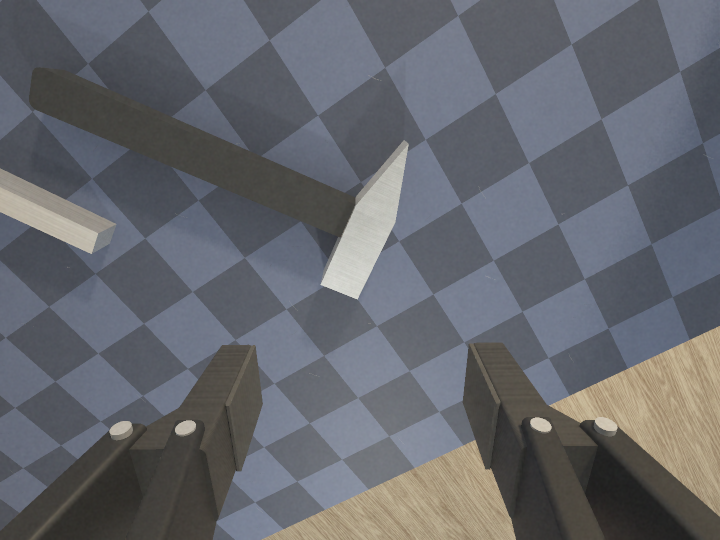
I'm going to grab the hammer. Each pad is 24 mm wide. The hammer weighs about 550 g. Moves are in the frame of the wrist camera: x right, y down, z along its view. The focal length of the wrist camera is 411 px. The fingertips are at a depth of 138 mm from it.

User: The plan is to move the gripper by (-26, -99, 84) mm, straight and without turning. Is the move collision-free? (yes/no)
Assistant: yes

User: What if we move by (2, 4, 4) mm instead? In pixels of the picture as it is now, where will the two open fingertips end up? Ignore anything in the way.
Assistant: (269, 384) and (469, 382)

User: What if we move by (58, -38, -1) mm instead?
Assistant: (433, 260) and (640, 258)
